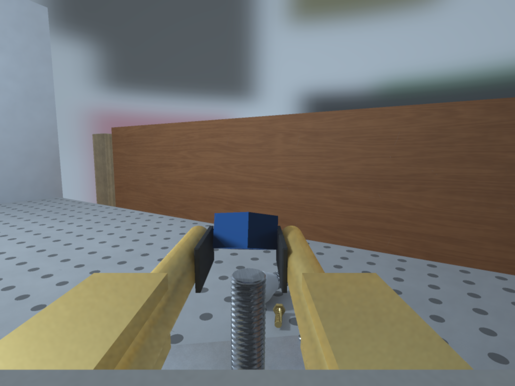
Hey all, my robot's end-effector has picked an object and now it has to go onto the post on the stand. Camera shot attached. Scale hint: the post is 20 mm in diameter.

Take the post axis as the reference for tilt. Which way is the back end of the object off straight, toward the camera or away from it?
Away from the camera, by 20°.
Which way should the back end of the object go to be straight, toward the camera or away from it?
Toward the camera, by 20°.
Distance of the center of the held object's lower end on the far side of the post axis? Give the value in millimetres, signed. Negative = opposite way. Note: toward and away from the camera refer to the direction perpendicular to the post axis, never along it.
-7.0
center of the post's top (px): [248, 274]
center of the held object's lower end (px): [244, 249]
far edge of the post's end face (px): [248, 268]
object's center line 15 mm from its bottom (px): [245, 220]
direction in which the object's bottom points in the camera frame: [-0.02, 0.98, -0.21]
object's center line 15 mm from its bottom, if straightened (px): [244, 221]
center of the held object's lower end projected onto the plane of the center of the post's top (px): [243, 280]
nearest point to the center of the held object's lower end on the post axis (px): [248, 244]
